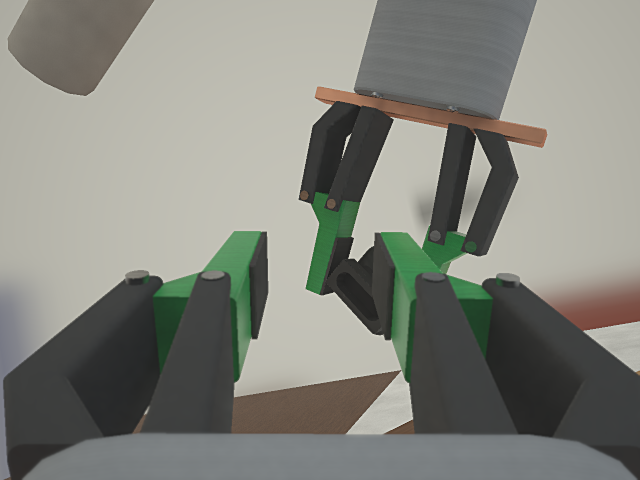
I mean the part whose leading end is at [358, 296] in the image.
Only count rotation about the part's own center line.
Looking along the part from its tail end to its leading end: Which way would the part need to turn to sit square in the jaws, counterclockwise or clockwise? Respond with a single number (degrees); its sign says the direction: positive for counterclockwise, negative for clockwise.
-25.5

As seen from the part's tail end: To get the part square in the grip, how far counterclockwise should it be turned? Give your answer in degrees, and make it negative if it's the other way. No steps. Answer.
-25.5
